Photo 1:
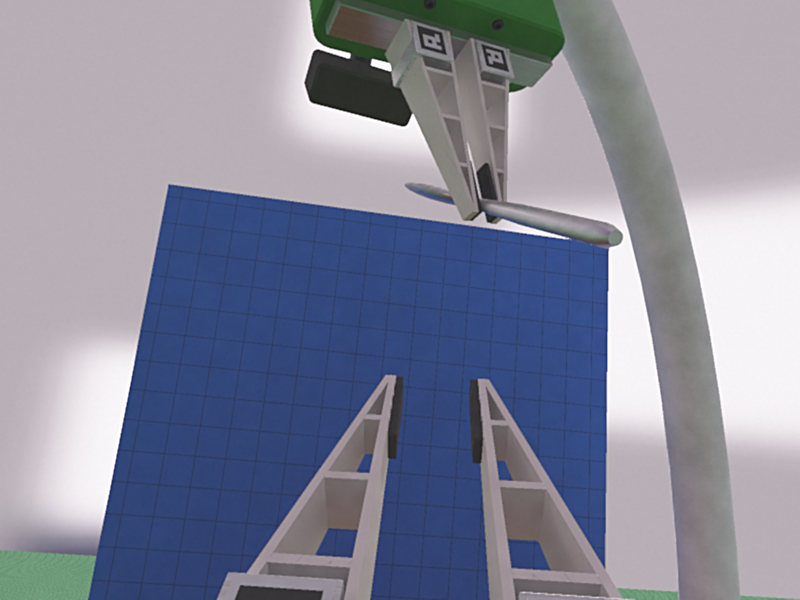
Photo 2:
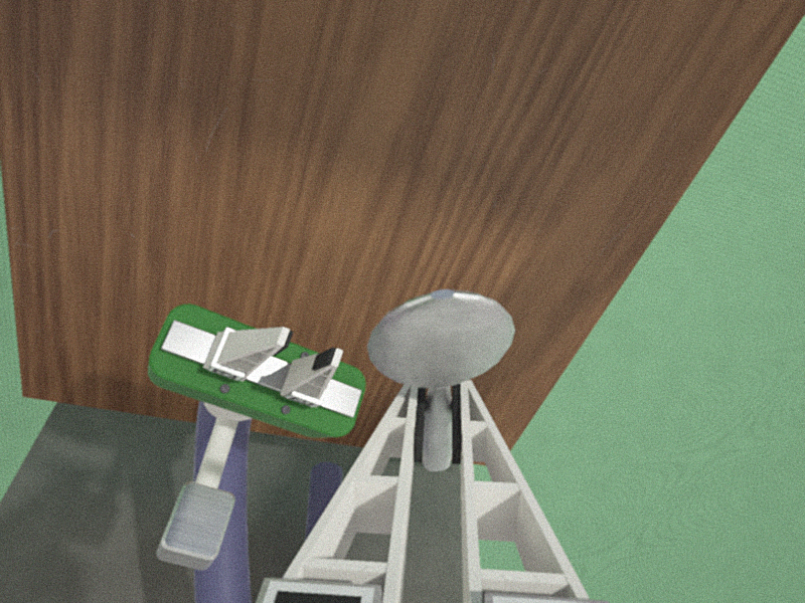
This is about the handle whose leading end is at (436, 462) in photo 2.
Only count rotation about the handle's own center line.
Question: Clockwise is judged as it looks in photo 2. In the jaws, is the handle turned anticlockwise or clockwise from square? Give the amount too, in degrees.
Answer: Anticlockwise, 9.0 degrees
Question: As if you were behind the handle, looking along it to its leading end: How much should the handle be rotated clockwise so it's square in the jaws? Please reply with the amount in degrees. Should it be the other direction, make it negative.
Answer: 9.0
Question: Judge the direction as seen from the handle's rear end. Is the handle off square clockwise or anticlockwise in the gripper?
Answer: Anticlockwise
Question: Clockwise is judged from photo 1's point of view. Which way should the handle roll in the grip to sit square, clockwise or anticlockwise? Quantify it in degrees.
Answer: Anticlockwise, 9.0 degrees
